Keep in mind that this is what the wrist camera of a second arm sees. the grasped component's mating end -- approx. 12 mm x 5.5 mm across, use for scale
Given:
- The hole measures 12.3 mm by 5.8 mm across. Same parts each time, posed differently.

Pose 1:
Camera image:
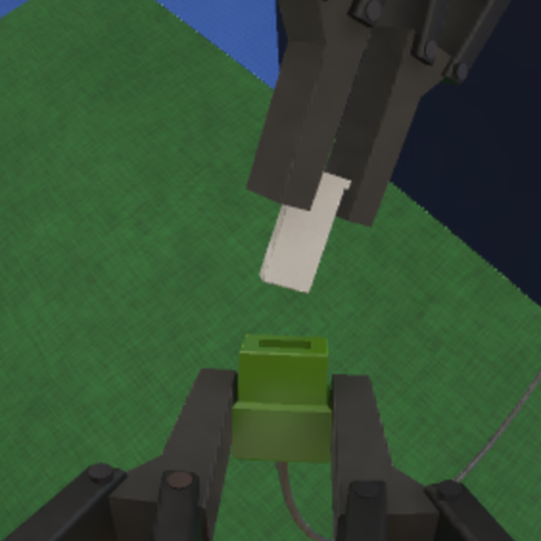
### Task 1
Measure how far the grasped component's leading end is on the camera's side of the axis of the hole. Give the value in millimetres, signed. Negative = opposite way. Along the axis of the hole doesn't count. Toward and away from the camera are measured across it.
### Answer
-6.1

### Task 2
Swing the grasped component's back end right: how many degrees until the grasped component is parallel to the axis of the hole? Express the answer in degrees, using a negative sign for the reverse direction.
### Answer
-16

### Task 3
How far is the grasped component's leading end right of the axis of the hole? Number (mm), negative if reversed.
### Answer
-0.7

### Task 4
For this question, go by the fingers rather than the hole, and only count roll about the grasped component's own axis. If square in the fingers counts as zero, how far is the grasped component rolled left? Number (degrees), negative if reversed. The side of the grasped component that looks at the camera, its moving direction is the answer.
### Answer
30

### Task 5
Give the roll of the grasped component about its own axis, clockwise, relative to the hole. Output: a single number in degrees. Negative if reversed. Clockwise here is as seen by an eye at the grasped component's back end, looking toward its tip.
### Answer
-13
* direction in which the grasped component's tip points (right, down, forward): [-0.32, 0.94, 0.09]

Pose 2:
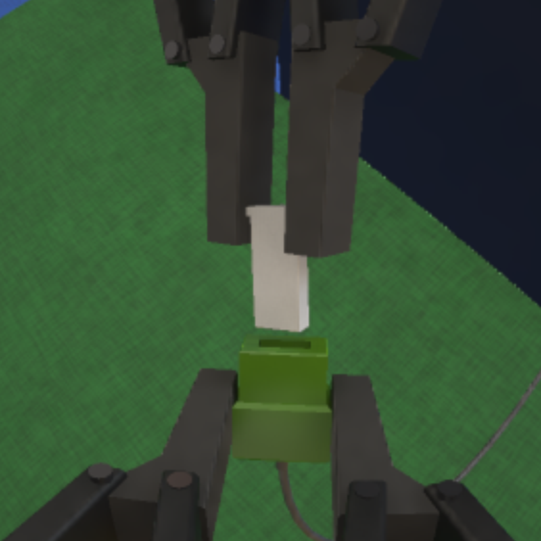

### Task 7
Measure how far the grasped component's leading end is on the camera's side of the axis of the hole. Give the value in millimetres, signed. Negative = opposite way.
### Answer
-1.4

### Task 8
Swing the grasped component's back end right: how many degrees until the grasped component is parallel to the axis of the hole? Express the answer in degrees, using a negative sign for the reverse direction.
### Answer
4

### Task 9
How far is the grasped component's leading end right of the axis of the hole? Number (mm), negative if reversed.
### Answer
-0.8

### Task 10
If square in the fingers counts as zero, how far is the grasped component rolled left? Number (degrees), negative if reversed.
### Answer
-9

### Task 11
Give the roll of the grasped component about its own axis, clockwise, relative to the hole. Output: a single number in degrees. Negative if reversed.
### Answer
24
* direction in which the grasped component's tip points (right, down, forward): [0.02, 0.99, 0.11]

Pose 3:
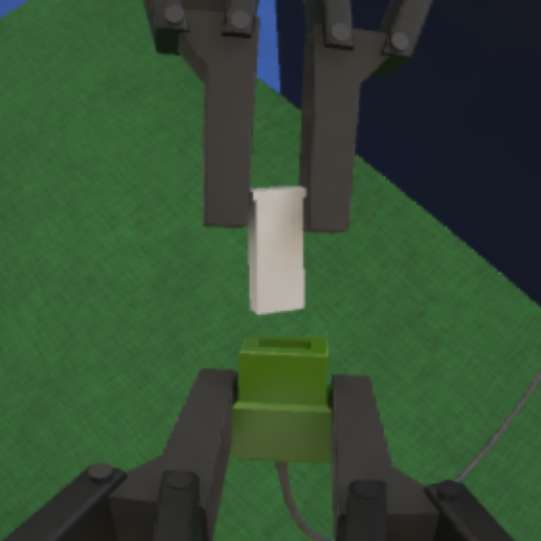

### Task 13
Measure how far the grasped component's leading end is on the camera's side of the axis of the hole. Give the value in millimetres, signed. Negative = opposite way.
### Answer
-2.9

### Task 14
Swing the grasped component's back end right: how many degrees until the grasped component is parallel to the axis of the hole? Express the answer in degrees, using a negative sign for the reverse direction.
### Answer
3

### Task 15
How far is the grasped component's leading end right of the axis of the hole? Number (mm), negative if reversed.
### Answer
-2.1

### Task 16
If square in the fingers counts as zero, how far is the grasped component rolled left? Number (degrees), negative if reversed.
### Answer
-14

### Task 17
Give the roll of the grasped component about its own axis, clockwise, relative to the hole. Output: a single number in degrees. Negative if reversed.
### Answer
-27
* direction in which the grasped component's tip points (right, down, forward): [0.00, 0.99, 0.14]

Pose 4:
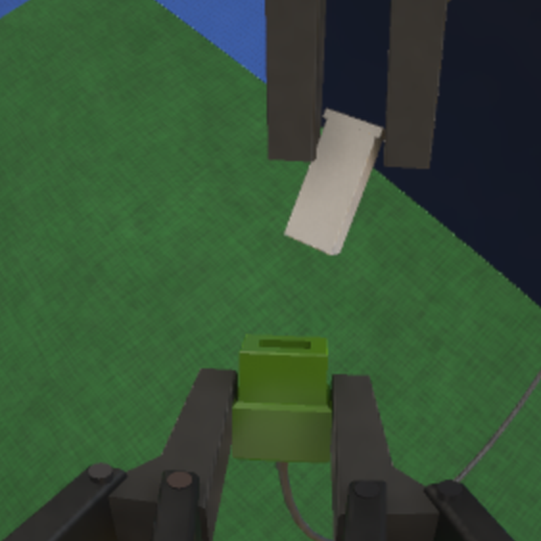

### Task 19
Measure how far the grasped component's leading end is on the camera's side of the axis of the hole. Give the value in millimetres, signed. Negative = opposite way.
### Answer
6.0

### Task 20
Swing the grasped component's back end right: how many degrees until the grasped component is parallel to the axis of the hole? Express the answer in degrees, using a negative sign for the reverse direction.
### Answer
-18

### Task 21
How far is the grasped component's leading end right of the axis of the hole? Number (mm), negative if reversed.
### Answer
5.3

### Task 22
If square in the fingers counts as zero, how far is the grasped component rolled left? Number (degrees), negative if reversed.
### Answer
16

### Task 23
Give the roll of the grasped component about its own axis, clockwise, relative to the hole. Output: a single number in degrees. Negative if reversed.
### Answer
24
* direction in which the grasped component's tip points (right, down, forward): [-0.35, 0.93, 0.12]

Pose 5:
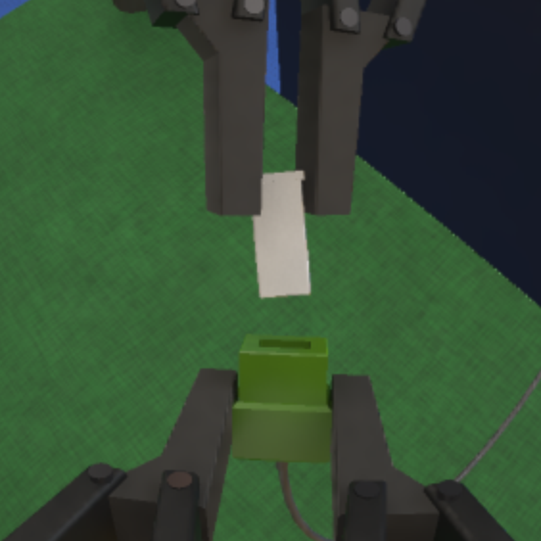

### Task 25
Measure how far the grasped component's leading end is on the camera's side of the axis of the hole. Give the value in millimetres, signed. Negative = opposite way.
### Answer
-3.3

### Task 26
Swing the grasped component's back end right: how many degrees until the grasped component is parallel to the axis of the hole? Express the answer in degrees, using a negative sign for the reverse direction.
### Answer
7

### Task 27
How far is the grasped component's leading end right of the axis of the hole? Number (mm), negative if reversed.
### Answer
-0.1

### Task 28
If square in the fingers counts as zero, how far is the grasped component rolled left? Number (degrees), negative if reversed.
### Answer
26

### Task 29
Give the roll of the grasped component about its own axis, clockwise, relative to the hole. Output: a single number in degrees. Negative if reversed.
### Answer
1
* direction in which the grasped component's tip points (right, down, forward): [0.09, 1.00, 0.01]

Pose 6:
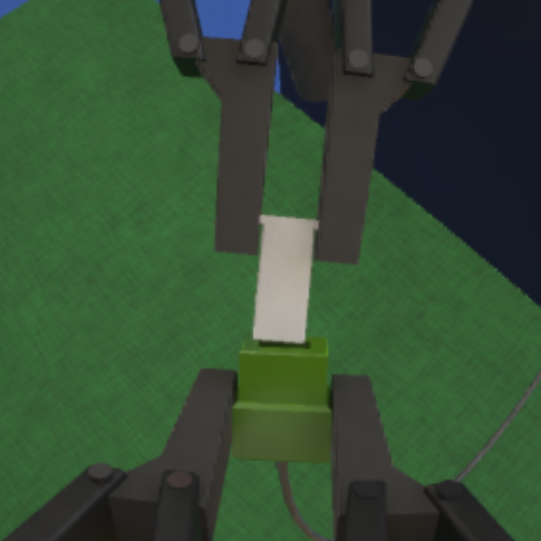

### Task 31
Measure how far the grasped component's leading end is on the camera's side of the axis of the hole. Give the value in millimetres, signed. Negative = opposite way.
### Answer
0.4

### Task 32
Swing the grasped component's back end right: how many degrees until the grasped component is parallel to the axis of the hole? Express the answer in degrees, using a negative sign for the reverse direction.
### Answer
-3

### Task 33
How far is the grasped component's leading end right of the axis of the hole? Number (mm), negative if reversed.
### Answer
-1.6

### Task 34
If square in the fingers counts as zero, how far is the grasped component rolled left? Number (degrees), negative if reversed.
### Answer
0

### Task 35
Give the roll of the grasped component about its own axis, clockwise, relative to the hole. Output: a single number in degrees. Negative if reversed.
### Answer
-3
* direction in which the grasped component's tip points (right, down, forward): [-0.09, 1.00, -0.03]

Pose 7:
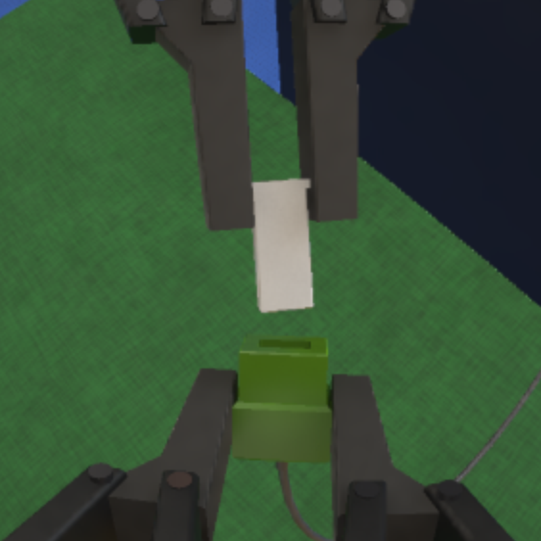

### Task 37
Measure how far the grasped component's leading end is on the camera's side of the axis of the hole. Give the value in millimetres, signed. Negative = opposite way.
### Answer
3.5

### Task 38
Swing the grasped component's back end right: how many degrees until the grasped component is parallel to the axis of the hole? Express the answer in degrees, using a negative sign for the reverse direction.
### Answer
6

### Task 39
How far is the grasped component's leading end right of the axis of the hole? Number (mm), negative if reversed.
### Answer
-0.1

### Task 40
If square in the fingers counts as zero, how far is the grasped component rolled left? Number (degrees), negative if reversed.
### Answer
3

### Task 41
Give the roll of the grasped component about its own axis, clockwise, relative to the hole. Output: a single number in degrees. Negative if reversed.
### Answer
-11
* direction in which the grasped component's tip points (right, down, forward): [0.06, 0.99, 0.10]

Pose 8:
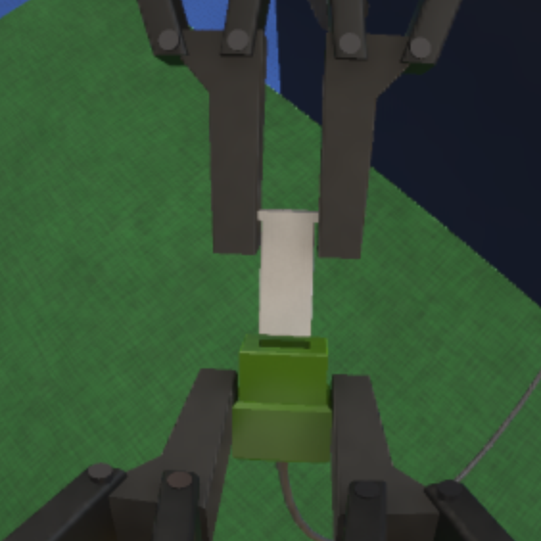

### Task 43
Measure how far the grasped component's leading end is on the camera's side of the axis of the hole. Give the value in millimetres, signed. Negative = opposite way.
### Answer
0.0

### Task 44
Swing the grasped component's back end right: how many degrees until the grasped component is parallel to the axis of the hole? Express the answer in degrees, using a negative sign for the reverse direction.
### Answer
0

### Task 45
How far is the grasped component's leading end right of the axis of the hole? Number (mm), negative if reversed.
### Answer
0.0

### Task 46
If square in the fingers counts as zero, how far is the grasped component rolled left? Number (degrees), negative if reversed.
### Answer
0

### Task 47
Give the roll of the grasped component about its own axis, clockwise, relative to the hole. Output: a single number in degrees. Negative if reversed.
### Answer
0
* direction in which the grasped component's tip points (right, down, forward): [-0.04, 0.99, 0.11]
